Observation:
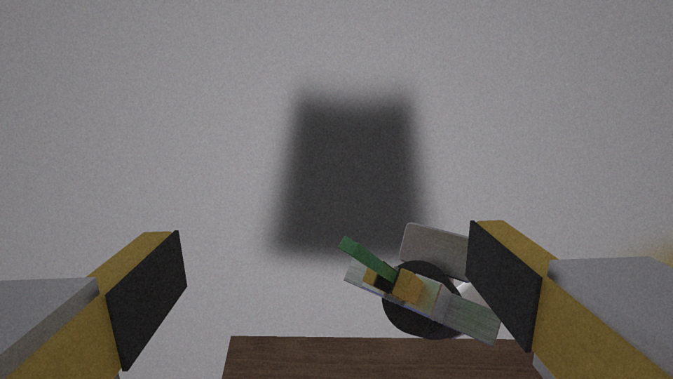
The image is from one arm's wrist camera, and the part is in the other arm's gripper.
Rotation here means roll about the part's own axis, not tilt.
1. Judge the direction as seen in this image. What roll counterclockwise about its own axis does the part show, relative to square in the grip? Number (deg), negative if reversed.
-9
